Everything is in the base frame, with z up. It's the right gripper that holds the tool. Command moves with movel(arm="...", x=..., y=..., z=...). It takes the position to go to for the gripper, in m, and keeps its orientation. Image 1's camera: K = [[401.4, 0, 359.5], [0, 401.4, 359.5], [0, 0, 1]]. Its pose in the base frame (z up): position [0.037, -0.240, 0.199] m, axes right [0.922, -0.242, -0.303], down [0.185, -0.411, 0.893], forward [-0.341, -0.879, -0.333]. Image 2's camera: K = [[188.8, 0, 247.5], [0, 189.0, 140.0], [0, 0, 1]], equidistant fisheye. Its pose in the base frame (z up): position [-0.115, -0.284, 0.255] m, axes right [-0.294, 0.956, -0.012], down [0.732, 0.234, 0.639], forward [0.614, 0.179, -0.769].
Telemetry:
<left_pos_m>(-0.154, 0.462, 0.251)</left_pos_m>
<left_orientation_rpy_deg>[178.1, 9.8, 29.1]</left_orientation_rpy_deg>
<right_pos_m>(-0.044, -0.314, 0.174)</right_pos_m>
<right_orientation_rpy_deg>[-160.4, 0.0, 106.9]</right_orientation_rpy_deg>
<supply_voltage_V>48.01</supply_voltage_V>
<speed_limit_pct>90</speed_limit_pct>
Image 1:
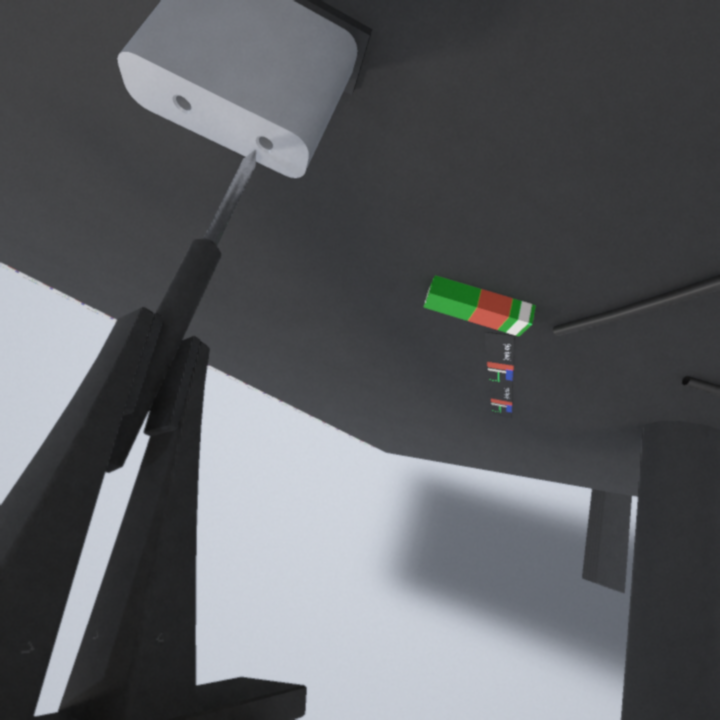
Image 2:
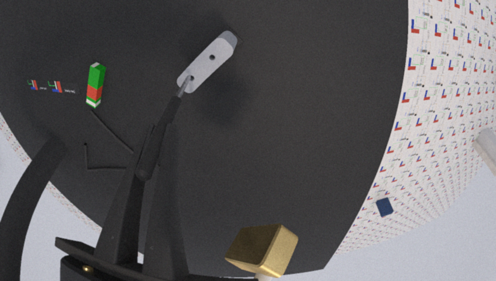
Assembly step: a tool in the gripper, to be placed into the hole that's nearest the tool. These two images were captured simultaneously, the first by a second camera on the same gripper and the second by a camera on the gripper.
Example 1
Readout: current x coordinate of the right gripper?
-0.044

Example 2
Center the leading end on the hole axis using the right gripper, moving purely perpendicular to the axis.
movel(arm="right", x=-0.040, y=-0.313, z=0.174)

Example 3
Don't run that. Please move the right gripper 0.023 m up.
movel(arm="right", x=-0.044, y=-0.314, z=0.197)
